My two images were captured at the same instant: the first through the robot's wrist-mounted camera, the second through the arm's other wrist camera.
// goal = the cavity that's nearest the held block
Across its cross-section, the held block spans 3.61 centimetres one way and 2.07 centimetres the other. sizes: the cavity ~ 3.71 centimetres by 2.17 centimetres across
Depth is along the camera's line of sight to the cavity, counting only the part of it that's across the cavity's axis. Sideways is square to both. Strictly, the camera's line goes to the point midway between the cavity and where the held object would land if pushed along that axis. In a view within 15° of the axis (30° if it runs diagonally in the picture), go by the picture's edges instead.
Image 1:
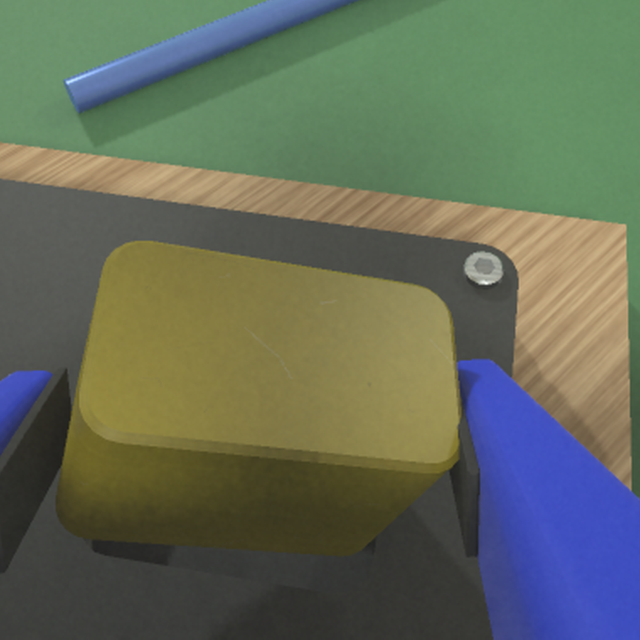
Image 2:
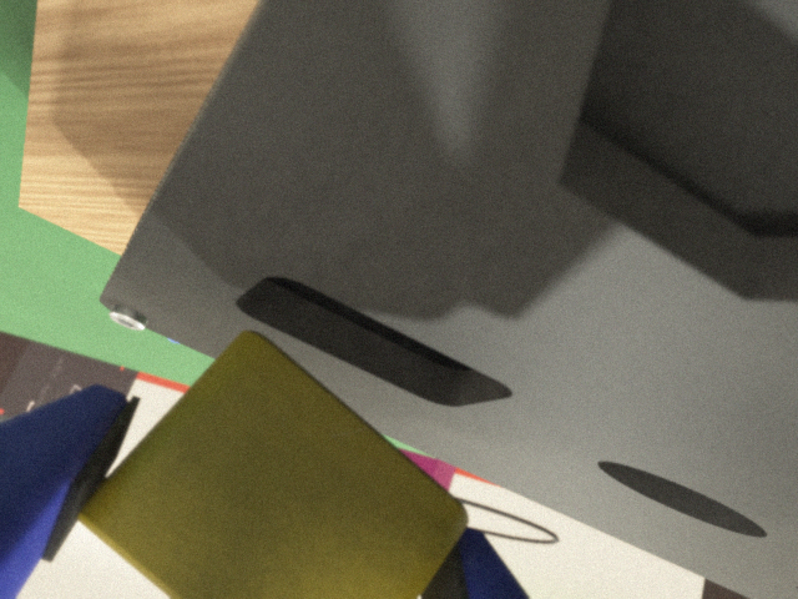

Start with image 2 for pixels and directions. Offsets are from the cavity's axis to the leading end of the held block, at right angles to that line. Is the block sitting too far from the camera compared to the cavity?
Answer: No
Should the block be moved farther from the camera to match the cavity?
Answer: Yes
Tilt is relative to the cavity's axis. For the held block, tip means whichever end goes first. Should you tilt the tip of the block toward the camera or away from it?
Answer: toward
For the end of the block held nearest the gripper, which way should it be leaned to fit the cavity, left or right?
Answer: right
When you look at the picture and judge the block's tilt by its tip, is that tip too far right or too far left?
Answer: The tip is too far right.
